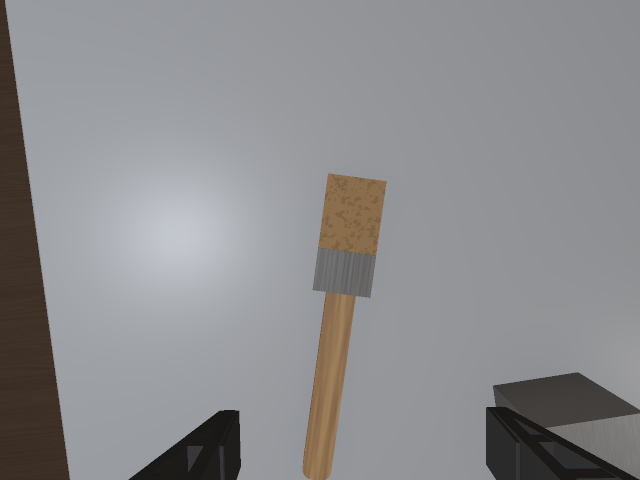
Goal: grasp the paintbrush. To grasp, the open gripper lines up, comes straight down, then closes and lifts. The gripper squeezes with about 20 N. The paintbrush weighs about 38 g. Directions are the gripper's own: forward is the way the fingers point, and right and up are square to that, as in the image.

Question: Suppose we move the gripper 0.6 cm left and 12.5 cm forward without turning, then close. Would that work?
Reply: No.

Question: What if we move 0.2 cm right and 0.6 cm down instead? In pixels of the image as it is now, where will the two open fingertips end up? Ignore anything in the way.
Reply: (246, 457) and (491, 454)

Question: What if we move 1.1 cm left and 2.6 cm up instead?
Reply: (198, 347) and (446, 343)

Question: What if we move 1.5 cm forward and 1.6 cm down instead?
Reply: (251, 461) and (467, 459)

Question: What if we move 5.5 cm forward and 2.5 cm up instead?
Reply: (265, 307) and (433, 305)
